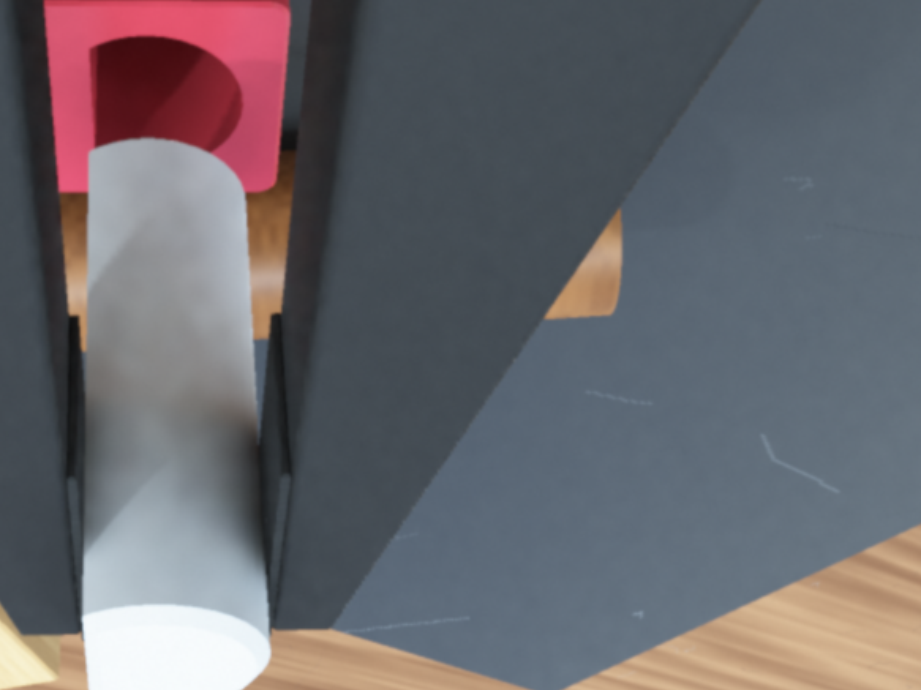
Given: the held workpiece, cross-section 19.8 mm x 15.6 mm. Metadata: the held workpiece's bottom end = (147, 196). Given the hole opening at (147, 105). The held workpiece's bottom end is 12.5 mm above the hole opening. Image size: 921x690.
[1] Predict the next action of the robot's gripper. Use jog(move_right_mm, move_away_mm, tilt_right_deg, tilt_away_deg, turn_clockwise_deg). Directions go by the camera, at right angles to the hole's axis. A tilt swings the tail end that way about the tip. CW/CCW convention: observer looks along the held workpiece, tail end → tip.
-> jog(0.0, -0.1, -1, 0, 0)
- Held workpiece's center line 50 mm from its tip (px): (153, 647)
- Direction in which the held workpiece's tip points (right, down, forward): [-0.04, -0.84, 0.55]
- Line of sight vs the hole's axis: 46.7 degrees
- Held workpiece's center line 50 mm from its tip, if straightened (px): (148, 647)
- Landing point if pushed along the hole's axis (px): (147, 105)
